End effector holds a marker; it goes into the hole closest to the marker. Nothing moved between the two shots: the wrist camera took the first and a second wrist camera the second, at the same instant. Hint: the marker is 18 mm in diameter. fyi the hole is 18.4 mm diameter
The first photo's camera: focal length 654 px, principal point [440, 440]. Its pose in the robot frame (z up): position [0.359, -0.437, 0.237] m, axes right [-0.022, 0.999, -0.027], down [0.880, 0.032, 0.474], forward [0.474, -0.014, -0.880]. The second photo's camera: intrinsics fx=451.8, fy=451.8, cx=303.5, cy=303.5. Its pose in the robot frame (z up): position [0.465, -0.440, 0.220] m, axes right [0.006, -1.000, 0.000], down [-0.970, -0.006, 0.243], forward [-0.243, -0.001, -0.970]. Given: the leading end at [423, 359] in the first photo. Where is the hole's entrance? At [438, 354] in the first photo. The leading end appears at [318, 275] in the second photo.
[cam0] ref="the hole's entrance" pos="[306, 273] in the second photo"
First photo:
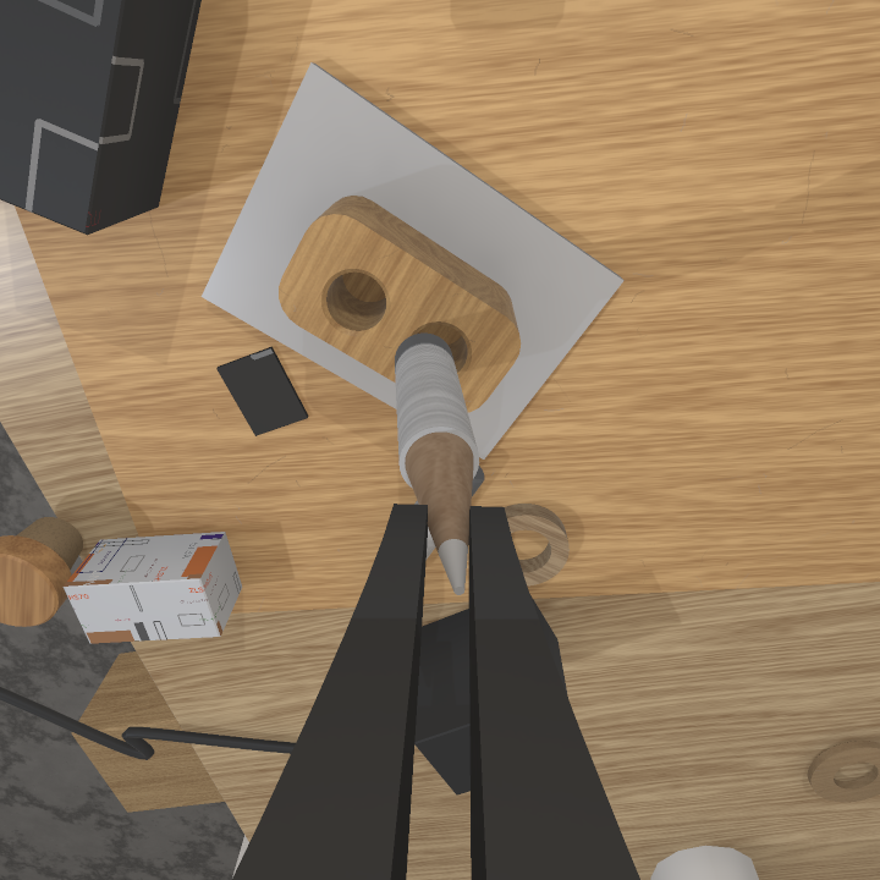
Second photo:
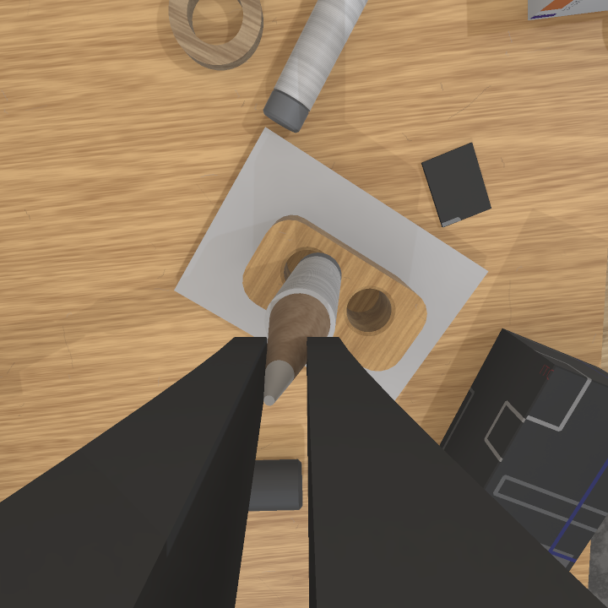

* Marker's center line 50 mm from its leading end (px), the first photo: [435, 434]
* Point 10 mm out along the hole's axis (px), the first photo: [437, 365]
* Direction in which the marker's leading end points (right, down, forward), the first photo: [-0.08, -0.47, 0.88]
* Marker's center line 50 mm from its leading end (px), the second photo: [305, 308]
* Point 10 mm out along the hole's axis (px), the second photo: [307, 278]
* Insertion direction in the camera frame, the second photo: [0.00, -0.24, 0.97]
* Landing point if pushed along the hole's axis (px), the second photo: [318, 273]
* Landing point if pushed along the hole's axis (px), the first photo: [424, 354]
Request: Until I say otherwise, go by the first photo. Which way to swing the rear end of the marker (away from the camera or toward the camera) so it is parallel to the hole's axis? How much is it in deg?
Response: Away, 1°
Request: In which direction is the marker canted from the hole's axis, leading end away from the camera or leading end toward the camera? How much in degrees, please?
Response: Away, 1°
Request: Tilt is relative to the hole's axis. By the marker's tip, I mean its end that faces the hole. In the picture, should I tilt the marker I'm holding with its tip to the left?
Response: No
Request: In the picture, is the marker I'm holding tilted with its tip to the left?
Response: Yes
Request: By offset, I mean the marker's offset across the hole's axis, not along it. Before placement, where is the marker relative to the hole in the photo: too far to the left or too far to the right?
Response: It's too far to the left.
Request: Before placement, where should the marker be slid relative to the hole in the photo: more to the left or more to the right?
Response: It should be slid more to the right.
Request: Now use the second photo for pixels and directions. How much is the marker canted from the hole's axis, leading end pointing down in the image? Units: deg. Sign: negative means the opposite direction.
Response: 0
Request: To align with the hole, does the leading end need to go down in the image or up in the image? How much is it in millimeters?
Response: Down, 0.1 mm
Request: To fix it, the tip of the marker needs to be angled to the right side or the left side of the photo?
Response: It needs to be angled to the left side.
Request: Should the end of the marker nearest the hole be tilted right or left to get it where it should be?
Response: left
